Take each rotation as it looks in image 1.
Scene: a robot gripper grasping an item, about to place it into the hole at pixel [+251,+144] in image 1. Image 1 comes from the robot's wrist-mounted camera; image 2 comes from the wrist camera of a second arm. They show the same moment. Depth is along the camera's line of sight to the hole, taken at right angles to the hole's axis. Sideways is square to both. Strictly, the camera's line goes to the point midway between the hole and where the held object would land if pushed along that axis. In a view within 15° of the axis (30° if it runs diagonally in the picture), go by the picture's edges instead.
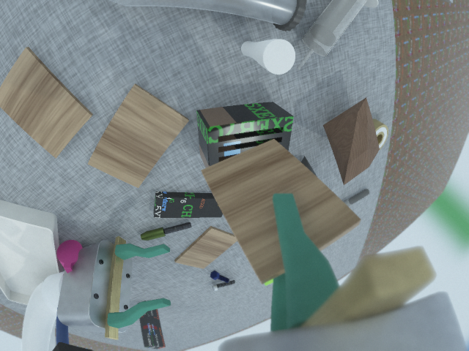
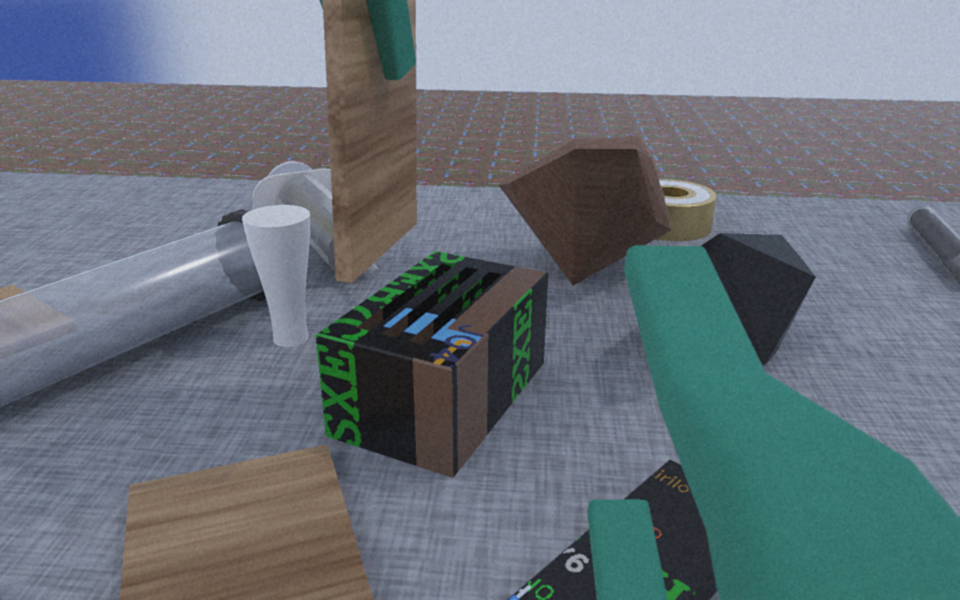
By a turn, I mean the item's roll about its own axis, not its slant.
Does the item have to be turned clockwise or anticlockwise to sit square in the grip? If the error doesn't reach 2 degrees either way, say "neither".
Clockwise
